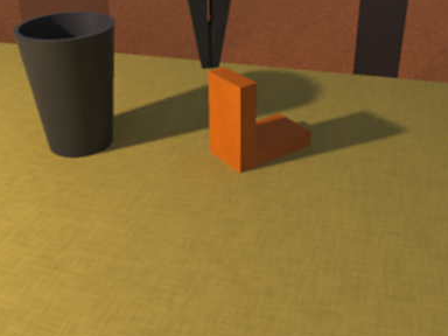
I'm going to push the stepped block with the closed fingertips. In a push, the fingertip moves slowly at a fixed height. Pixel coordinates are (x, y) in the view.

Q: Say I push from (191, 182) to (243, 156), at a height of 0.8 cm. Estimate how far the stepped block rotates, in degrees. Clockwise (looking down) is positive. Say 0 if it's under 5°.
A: -25
